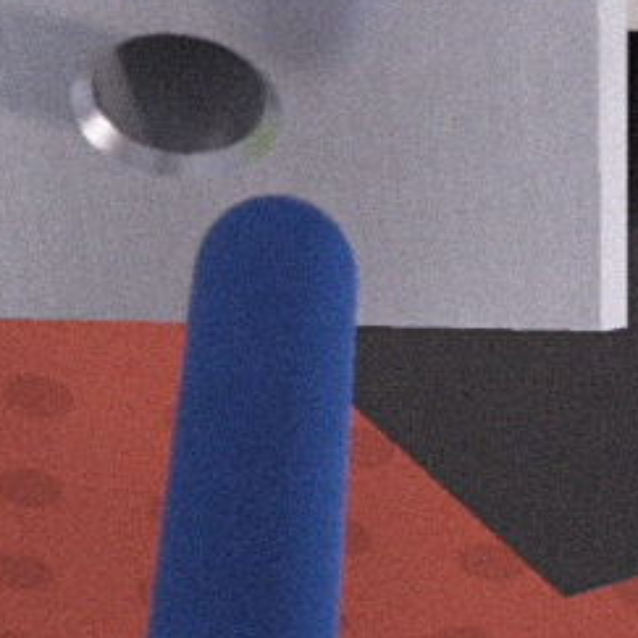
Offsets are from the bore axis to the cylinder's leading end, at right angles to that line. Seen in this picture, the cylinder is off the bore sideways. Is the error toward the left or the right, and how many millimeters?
Toward the right, 4.5 mm
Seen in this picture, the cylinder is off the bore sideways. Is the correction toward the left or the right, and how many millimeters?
Toward the left, 4.5 mm
